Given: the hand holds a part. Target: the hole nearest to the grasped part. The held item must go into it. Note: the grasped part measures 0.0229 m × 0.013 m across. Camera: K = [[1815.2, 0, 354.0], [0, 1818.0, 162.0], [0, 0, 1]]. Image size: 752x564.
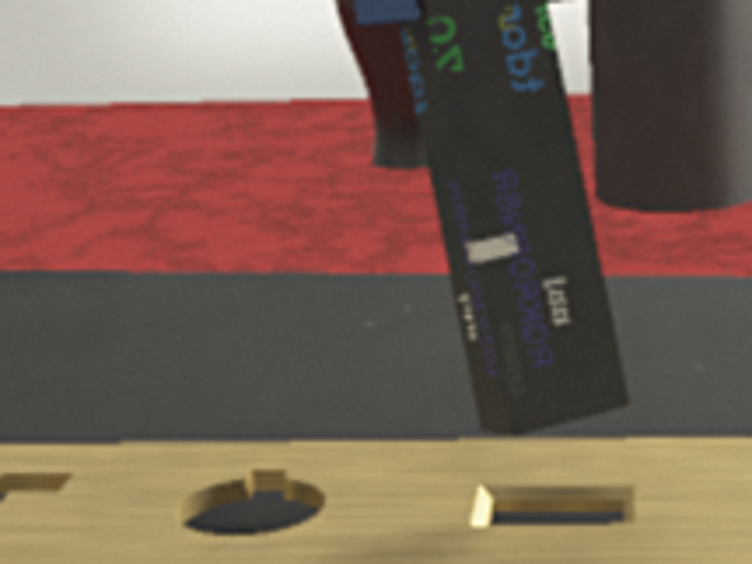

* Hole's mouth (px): (555, 504)
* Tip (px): (555, 419)
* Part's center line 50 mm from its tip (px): (498, 136)
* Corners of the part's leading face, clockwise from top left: (484, 432), (594, 403), (626, 406), (514, 436)
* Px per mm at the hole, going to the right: 5.8
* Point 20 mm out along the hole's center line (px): (550, 395)
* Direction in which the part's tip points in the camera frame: [0.20, 0.98, -0.01]
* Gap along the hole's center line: 15 mm
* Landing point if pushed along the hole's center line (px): (559, 502)
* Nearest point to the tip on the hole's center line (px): (551, 421)
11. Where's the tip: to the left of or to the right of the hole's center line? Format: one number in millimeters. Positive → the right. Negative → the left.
+1
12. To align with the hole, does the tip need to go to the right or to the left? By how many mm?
Left, 1 mm
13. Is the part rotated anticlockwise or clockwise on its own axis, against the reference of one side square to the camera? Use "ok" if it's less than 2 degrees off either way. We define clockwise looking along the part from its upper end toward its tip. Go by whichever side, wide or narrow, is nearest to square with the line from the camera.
Anticlockwise
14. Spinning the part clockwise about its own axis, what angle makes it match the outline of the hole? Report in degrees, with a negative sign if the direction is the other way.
+30.7
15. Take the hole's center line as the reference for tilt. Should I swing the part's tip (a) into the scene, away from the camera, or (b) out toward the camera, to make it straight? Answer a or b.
a
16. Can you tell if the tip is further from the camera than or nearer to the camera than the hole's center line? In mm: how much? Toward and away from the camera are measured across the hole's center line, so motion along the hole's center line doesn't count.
Further, 1 mm
